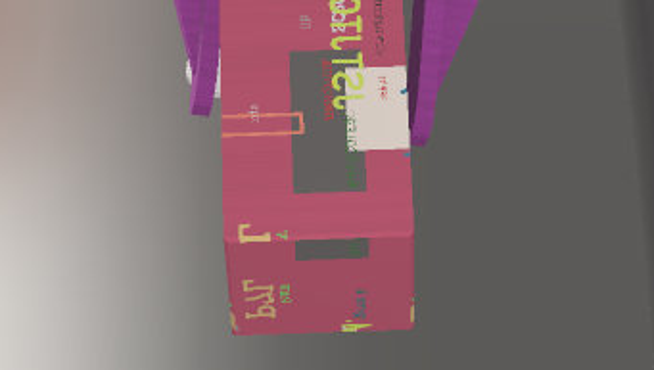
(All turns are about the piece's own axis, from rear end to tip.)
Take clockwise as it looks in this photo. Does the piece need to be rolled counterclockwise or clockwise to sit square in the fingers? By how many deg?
11.0° clockwise

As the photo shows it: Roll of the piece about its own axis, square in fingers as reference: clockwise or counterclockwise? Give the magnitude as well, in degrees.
11.0° counterclockwise
